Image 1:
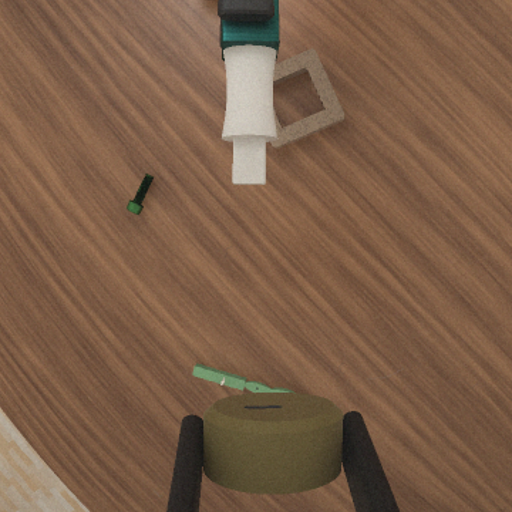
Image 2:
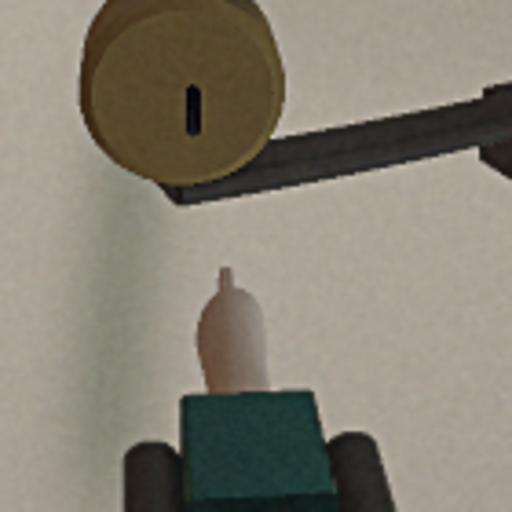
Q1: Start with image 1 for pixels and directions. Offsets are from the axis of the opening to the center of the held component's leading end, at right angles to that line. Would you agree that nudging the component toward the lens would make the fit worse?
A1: Yes

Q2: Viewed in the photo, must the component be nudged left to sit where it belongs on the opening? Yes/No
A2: No
